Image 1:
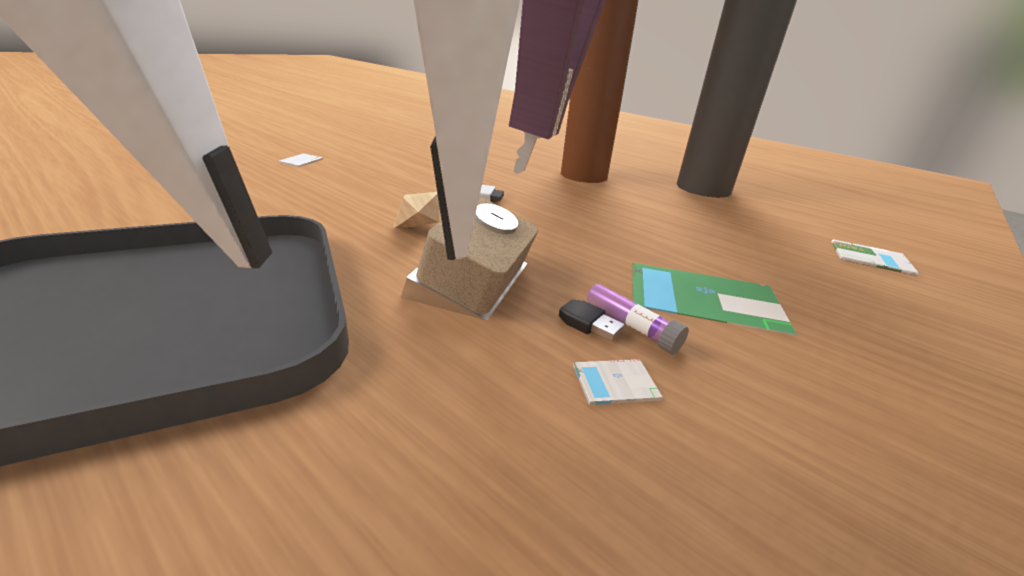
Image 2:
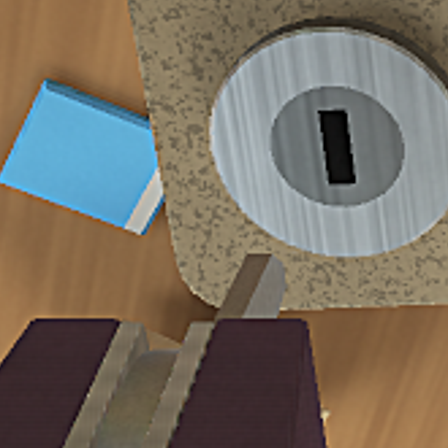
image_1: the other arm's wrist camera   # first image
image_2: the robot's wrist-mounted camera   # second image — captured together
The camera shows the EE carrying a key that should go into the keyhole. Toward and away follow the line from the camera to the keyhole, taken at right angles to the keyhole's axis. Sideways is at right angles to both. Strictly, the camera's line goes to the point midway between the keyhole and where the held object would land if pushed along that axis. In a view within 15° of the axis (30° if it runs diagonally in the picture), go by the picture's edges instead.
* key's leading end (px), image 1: (516,172)
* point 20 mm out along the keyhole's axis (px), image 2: (294,239)

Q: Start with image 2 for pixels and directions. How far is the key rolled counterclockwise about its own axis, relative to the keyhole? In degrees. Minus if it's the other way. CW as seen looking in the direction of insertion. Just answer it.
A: -2
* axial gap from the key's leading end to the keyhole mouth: 28.1 mm
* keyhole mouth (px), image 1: (497,216)
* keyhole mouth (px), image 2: (337,147)
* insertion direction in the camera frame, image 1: [-0.35, 0.76, 0.55]
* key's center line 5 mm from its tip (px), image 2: (258,305)
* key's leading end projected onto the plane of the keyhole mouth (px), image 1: (498,216)
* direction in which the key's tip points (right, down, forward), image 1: [-0.34, 0.77, 0.55]
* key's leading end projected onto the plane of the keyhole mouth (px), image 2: (336,139)
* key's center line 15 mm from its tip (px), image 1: (525,146)
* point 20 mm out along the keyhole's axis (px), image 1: (509,185)
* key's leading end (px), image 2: (272,275)

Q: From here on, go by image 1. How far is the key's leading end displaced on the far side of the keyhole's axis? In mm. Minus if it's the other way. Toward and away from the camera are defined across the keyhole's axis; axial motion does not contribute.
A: -0.2
